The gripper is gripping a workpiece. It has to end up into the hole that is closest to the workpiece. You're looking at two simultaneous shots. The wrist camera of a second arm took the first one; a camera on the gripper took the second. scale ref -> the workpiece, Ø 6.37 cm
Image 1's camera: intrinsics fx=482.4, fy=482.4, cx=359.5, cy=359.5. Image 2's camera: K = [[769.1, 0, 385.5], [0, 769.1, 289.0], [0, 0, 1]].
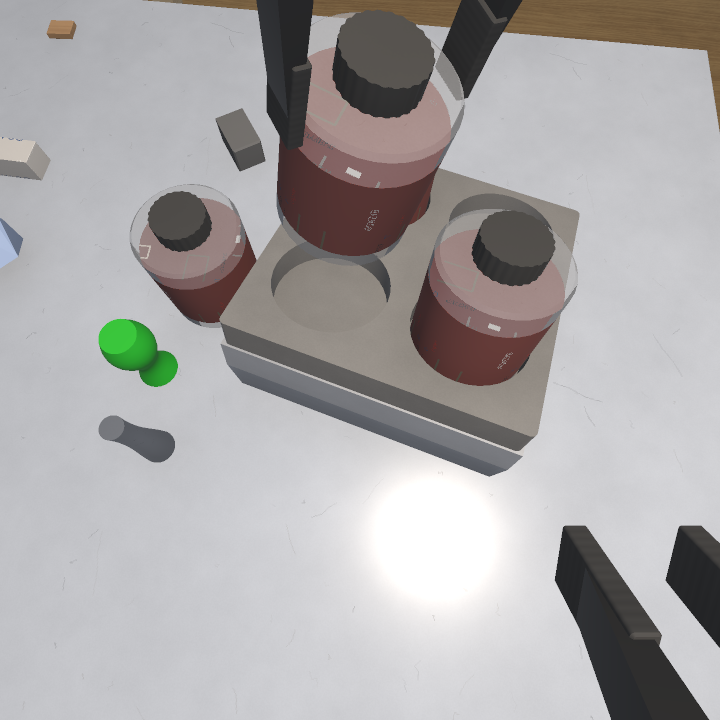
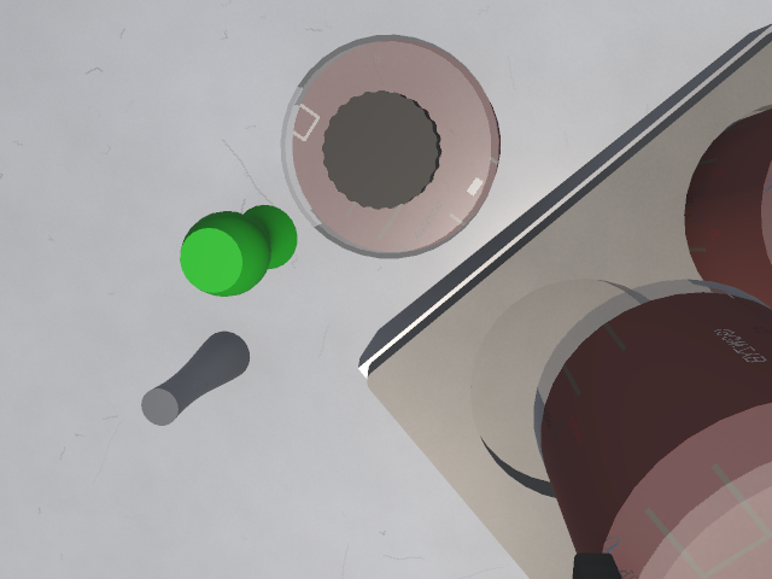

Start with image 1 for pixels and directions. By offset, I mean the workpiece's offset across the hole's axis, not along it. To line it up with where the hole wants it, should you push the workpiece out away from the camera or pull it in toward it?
Pull in
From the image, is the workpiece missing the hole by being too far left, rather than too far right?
No
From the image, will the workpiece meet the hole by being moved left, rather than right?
Yes
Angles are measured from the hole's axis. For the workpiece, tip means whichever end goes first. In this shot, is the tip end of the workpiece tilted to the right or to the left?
It's tilted to the left.
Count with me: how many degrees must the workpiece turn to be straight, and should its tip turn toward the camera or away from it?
13 degrees, toward the camera.
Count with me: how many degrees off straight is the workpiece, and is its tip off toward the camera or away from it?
13 degrees, away from the camera.
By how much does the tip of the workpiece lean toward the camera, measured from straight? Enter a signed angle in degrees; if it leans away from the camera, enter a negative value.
-13°
